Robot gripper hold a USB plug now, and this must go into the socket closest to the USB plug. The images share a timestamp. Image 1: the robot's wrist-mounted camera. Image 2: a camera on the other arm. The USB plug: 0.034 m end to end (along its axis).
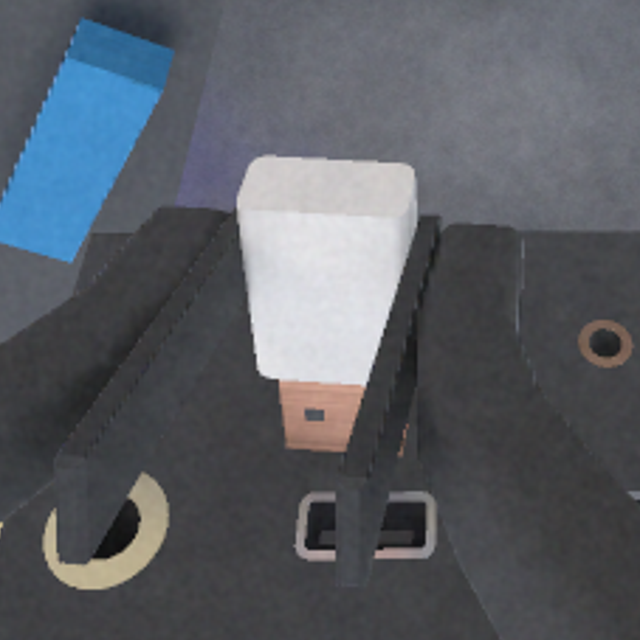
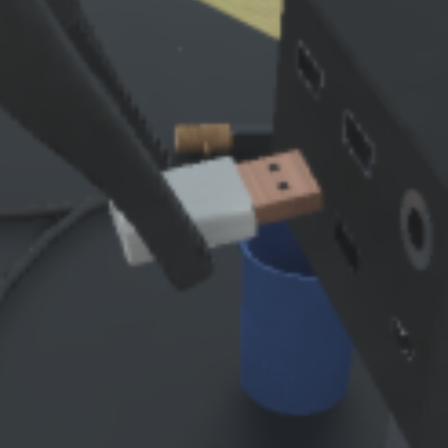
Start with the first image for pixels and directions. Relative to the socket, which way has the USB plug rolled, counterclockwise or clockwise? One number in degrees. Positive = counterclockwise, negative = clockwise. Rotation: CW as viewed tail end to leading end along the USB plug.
-5
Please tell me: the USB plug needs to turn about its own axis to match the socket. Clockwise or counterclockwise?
Counterclockwise
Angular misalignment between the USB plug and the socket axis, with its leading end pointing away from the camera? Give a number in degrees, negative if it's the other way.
-9
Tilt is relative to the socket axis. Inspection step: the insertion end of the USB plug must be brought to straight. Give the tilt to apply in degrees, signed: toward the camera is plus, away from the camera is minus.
-9°
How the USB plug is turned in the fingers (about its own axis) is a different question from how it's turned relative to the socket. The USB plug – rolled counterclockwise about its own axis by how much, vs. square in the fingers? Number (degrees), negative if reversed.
0
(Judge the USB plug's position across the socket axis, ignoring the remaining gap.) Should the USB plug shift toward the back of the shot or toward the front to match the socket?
Toward the front
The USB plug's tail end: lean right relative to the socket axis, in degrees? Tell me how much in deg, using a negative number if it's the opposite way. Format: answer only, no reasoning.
1
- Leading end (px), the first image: (347, 434)
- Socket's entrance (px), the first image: (366, 525)
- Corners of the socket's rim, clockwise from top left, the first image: (309, 501), (427, 500), (425, 549), (303, 550)
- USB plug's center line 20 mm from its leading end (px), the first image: (336, 297)
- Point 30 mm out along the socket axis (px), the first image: (350, 366)
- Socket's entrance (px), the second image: (357, 142)
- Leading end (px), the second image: (310, 179)
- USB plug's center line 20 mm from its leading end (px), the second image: (198, 206)
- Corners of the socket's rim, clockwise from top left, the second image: (347, 112), (371, 148), (369, 174), (344, 137)
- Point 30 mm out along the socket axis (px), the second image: (188, 159)
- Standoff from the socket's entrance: 8.7 mm
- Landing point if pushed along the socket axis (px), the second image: (358, 174)
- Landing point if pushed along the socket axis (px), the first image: (352, 476)
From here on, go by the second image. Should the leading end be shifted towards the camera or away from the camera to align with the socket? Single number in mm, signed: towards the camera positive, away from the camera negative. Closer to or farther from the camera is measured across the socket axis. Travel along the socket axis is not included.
1.3
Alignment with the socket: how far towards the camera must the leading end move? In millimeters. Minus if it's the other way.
1.3
